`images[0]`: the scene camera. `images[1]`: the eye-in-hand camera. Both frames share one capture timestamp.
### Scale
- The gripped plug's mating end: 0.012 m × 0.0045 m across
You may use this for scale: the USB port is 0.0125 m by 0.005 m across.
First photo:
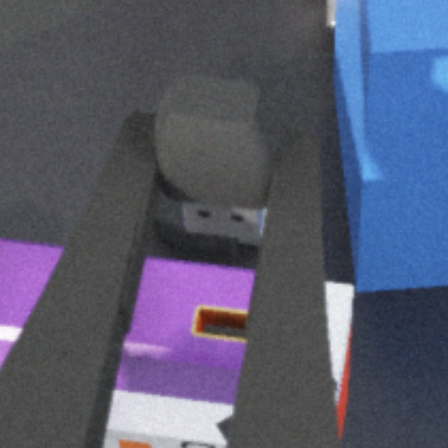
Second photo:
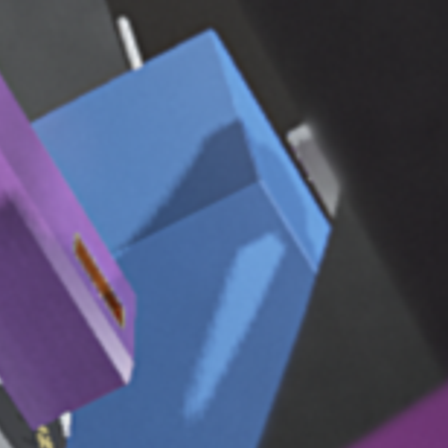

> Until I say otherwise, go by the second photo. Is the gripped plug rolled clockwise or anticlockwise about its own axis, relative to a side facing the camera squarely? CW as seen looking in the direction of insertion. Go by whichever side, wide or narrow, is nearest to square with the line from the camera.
Anticlockwise
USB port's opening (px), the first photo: (231, 324)
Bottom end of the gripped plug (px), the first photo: (224, 224)
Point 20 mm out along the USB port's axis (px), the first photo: (226, 264)
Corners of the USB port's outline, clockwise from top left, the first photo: (199, 308), (268, 317), (264, 341), (194, 332)
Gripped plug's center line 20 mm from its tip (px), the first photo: (218, 148)
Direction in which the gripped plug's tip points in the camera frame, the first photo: [0.02, 0.39, 0.92]
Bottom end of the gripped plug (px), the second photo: (310, 176)
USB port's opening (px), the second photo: (99, 281)
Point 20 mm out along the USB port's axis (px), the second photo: (230, 215)
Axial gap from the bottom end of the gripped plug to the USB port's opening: 0.0318 m
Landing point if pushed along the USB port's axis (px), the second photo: (99, 282)
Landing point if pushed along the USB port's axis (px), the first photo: (232, 325)
